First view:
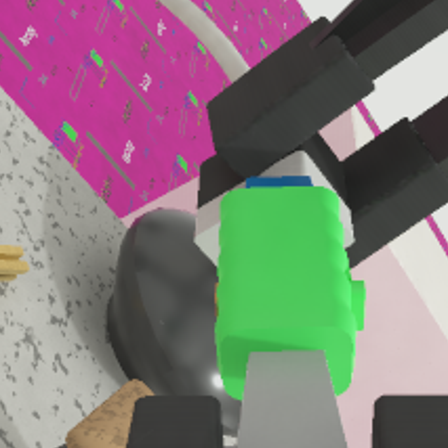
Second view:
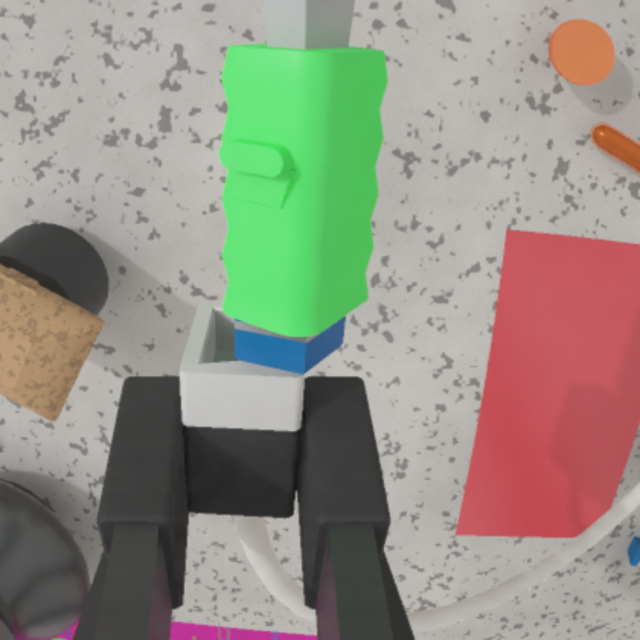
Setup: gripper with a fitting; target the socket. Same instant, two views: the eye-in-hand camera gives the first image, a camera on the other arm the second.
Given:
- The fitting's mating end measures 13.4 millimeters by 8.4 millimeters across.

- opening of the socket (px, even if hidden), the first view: [274, 239]
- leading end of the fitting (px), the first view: [279, 199]
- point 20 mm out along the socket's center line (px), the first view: [277, 322]
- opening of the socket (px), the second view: [246, 334]
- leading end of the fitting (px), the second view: [295, 350]
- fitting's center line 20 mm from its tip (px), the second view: [303, 193]
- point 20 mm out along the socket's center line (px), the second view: [248, 185]
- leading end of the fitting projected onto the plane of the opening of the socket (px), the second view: [294, 355]
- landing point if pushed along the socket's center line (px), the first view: [278, 196]
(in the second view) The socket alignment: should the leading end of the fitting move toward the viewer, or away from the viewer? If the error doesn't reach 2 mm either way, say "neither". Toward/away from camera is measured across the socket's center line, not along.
away
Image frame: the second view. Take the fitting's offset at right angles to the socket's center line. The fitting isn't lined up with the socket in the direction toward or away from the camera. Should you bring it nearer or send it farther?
Farther
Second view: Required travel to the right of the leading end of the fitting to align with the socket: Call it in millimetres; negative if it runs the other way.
-6.2
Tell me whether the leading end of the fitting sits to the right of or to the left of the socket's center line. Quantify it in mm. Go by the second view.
6.2 mm right
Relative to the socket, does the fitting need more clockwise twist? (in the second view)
No.
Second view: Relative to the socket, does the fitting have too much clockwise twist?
Yes.
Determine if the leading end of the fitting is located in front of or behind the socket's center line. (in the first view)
in front
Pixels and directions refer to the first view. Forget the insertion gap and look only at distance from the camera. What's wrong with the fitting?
Too close to the camera.
